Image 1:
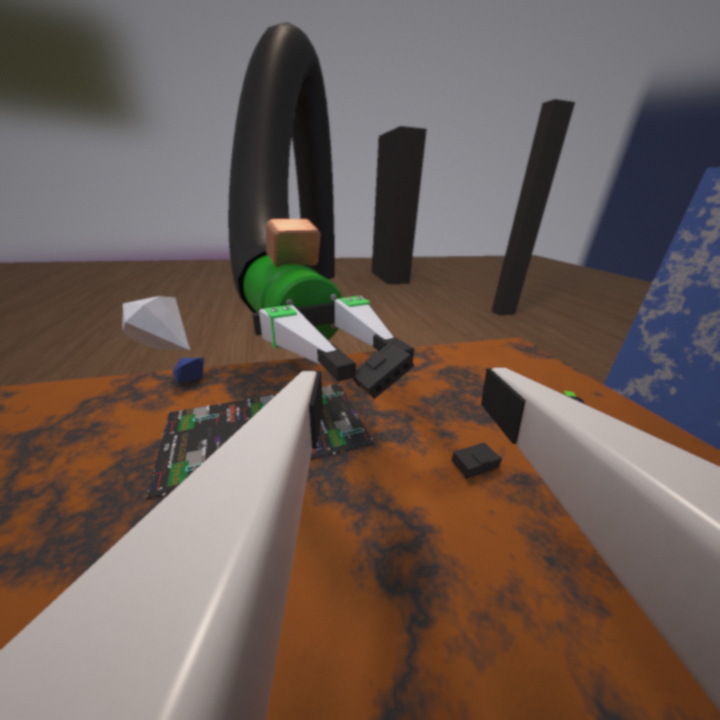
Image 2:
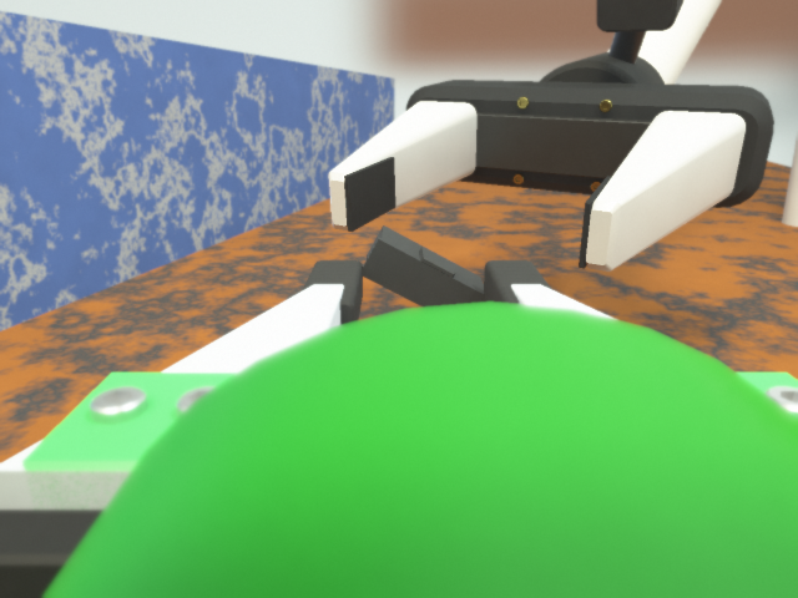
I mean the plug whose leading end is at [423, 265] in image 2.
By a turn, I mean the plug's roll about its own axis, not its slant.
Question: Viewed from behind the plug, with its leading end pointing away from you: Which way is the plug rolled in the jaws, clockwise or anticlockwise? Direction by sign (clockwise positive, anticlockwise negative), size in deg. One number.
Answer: 29
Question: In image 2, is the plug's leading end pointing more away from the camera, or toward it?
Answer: away
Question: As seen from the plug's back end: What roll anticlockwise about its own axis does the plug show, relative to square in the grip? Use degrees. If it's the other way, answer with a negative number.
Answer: -29
